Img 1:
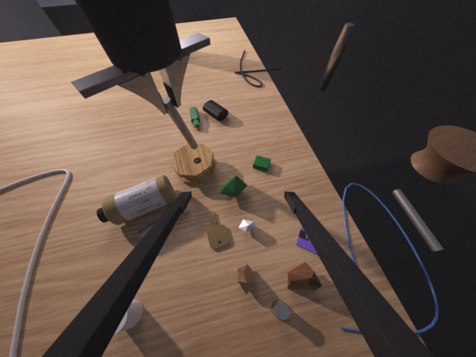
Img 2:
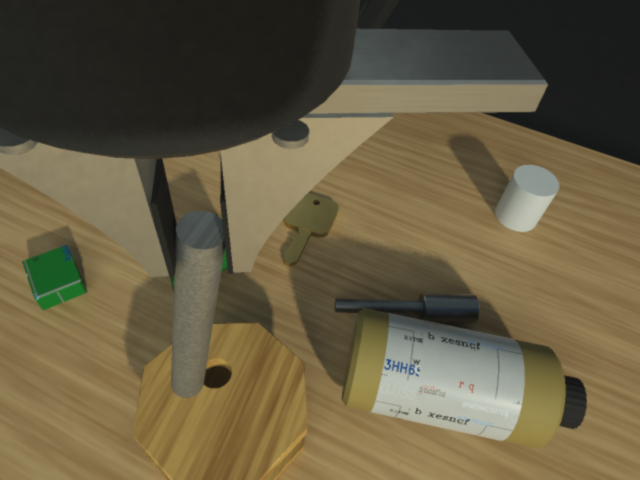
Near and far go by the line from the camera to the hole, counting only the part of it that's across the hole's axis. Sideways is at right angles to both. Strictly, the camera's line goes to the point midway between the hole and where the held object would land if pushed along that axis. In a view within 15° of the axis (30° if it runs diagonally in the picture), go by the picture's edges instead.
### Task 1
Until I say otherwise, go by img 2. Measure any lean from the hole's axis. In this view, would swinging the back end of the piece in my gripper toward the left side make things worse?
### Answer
No
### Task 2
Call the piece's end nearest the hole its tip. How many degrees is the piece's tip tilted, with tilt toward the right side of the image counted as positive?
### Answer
-9°
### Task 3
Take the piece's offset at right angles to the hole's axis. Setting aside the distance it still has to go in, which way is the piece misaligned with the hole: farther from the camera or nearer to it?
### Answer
Nearer
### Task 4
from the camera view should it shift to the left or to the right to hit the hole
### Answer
to the right
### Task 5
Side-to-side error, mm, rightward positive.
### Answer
-10.2 mm
